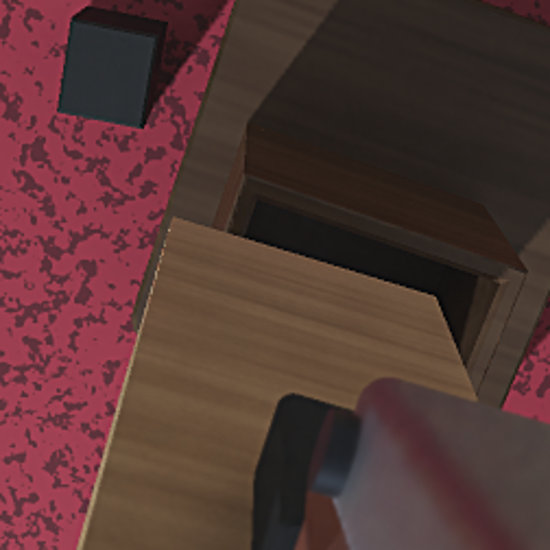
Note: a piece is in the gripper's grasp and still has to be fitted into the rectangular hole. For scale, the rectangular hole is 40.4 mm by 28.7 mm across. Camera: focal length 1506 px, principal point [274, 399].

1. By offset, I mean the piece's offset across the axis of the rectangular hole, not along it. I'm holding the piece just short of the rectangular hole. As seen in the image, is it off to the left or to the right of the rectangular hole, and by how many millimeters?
To the left, 11 mm
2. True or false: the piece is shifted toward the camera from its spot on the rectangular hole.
True
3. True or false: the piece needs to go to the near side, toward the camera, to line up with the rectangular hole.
False
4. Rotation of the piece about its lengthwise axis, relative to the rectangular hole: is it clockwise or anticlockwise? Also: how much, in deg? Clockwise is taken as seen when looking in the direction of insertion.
anticlockwise, 2°
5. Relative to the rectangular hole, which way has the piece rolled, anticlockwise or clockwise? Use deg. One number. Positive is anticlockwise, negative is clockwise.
2
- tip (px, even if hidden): [276, 343]
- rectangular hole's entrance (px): [348, 327]
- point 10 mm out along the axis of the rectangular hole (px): [351, 346]
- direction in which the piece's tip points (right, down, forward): [-0.01, -0.33, 0.95]
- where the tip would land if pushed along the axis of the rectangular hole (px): [275, 317]
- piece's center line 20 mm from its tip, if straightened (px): [277, 386]
